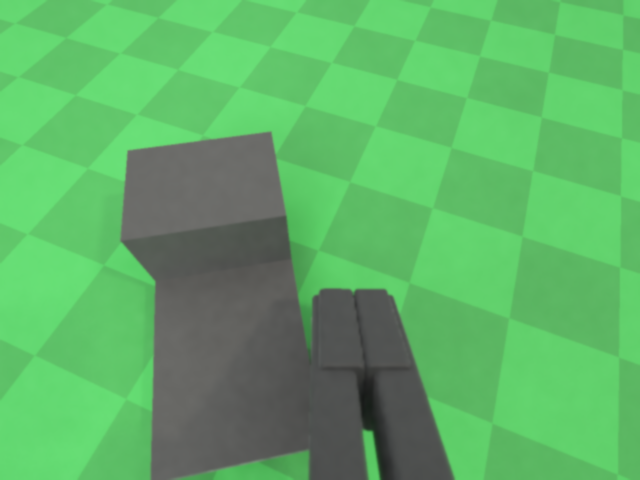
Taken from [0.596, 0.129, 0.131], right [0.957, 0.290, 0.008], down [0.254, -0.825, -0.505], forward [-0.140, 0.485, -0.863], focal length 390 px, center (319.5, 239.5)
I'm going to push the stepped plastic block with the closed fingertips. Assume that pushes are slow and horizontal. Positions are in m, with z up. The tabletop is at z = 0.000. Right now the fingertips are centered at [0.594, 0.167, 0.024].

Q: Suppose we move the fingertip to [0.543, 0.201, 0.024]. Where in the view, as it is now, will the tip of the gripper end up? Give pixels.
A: [231, 183]

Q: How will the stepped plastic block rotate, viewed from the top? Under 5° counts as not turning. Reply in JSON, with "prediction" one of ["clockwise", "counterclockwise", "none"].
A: {"prediction": "counterclockwise"}
